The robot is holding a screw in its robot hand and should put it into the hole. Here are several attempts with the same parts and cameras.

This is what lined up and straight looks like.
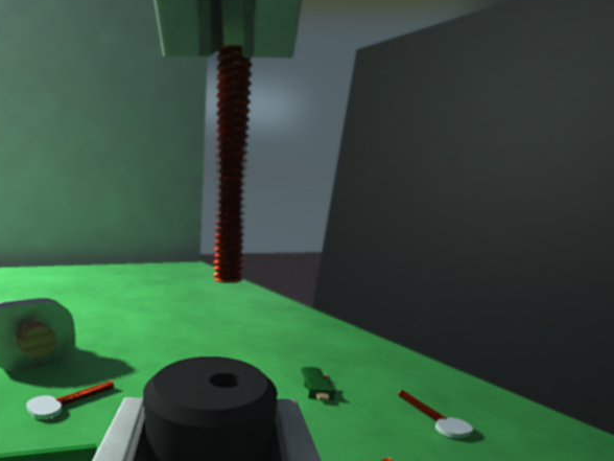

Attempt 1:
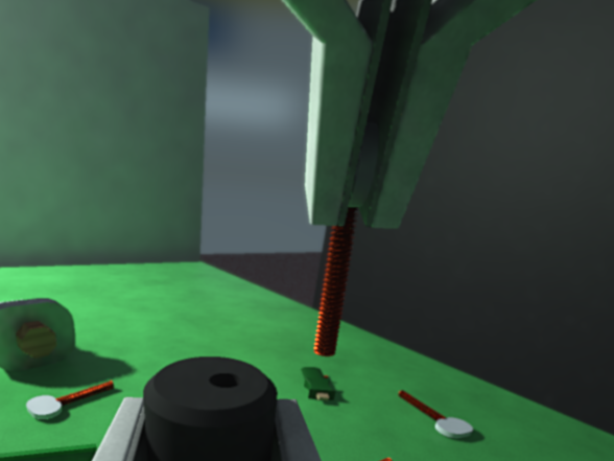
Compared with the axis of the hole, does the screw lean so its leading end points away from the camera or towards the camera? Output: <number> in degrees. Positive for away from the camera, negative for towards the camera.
0

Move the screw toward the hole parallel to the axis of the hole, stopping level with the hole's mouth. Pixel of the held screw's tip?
(324, 353)

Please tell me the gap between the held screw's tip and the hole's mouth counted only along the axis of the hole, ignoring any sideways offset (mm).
0.1 mm

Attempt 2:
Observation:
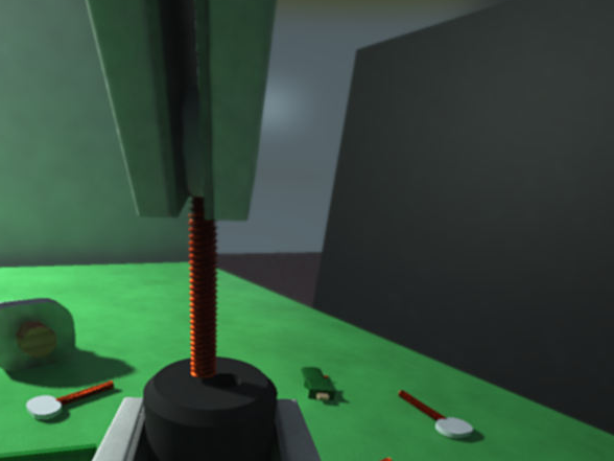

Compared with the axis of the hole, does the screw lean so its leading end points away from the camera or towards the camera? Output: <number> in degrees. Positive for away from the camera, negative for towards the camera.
0

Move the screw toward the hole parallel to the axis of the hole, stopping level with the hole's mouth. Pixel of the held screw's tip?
(203, 378)

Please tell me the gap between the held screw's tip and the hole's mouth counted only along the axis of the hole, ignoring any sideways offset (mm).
1.2 mm
